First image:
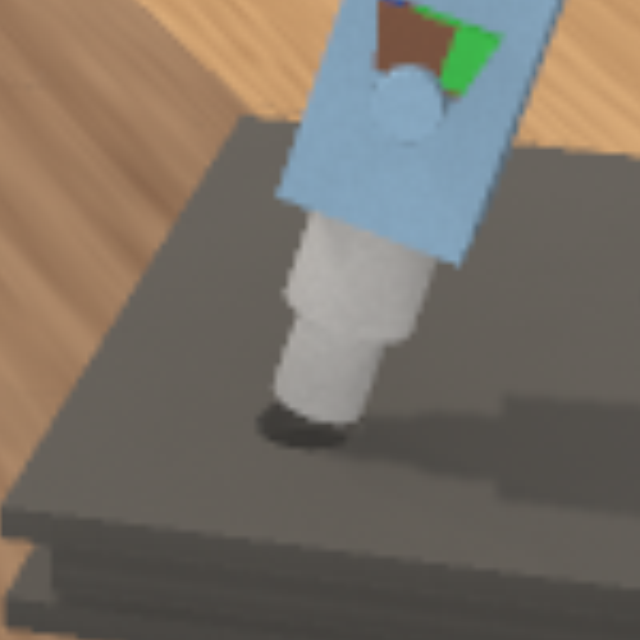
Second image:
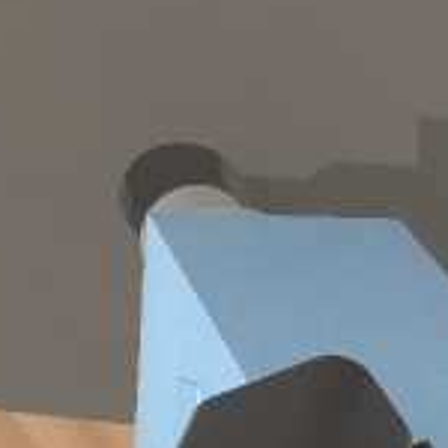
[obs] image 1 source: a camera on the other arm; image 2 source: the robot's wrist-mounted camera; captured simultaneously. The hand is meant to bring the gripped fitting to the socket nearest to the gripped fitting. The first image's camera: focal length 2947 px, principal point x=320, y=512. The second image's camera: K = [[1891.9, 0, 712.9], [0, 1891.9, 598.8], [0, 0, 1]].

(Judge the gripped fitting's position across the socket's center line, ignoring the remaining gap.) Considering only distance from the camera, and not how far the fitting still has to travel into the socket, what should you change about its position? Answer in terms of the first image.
Move it farther from the camera

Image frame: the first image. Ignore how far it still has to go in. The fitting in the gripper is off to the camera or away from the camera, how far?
To the camera, 1.3 mm.

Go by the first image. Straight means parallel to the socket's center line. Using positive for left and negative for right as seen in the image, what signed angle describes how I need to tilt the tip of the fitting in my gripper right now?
-17°

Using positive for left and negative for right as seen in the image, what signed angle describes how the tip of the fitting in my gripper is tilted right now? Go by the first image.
17°

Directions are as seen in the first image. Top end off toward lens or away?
away

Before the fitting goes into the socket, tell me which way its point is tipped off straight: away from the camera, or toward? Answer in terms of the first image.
Toward

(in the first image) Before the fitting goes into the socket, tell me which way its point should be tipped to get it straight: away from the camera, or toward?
Away
